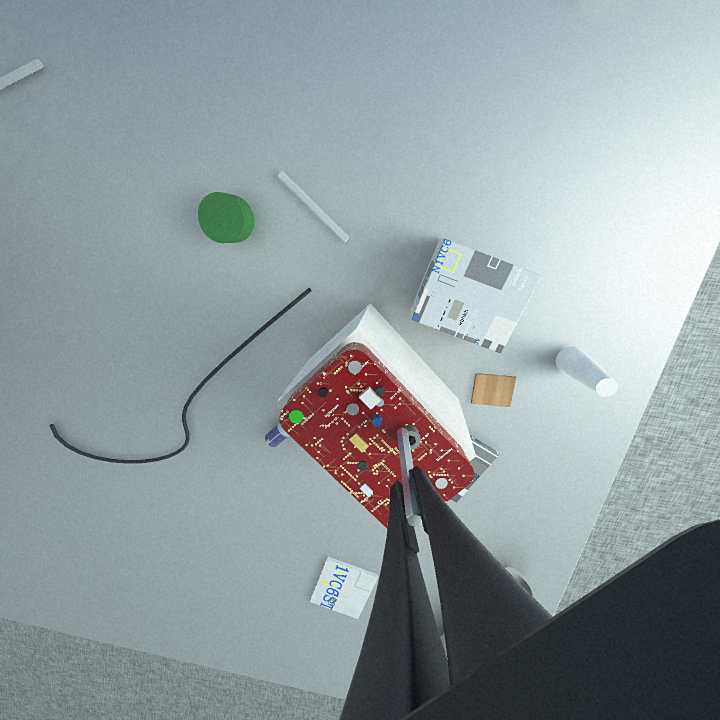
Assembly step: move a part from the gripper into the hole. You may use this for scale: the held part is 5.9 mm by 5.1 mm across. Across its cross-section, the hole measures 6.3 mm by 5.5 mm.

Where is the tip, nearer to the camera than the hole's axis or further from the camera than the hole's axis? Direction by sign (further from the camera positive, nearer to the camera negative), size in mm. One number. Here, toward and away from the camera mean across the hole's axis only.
-7.2
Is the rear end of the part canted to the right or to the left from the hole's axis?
left
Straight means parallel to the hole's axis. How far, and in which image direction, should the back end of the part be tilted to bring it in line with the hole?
2° to the right
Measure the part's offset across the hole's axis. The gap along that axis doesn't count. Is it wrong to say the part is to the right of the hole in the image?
Yes
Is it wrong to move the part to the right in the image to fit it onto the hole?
No
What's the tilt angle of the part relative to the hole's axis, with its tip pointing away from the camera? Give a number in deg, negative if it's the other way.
-1
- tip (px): [402, 432]
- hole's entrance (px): [410, 440]
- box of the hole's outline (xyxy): [404, 435, 416, 445]
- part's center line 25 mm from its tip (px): [405, 457]
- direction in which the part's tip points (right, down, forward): [0.05, -0.26, 0.96]
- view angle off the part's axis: 26°
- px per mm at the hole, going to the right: 1.9
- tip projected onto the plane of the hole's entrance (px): [401, 429]
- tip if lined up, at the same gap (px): [411, 443]
